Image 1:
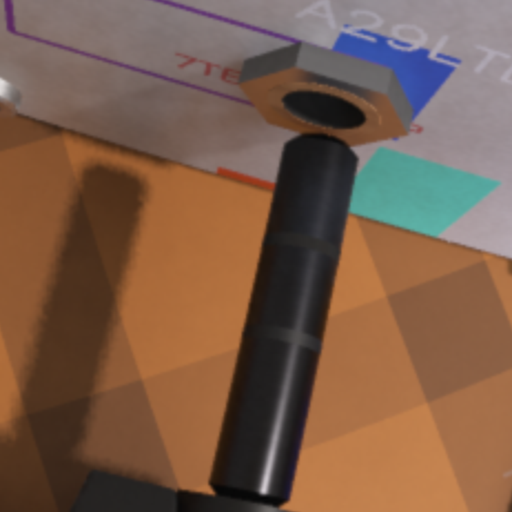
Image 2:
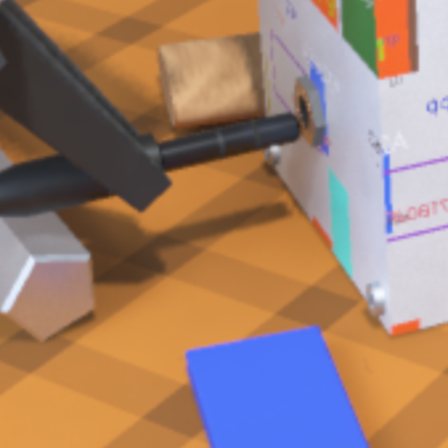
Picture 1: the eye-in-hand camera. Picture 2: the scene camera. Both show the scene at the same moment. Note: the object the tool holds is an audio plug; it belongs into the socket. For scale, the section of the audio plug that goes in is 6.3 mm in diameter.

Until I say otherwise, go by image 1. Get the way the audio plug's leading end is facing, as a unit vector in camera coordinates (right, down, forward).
[0.22, -0.89, 0.41]
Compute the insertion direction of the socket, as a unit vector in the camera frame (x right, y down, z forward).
[0.25, -0.88, 0.41]
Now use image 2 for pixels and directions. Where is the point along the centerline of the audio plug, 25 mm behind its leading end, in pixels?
(179, 153)
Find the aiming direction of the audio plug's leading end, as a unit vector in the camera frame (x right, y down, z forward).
[0.90, -0.19, 0.39]
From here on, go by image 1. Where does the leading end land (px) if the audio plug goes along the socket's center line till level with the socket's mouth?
(328, 122)
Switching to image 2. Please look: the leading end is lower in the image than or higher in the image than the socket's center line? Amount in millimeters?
2.4 mm lower
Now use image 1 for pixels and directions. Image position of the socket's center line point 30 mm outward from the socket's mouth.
(230, 473)
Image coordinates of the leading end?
(323, 143)
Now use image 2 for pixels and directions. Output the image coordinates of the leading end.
(297, 125)
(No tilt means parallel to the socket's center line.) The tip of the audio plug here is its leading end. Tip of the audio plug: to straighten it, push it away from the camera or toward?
Toward
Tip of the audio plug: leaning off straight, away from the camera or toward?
Away
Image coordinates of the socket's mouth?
(304, 112)
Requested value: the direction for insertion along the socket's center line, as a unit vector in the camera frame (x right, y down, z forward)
[0.92, -0.18, 0.36]
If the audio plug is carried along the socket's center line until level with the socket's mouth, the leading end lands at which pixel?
(306, 123)
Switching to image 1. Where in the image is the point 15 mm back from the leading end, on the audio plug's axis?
(286, 317)
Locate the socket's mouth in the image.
(323, 110)
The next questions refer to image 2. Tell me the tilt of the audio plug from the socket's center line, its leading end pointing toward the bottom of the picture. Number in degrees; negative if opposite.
-1.0
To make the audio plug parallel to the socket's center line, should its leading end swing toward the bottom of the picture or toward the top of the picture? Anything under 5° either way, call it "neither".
neither
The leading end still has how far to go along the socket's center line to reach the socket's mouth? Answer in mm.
1.9 mm
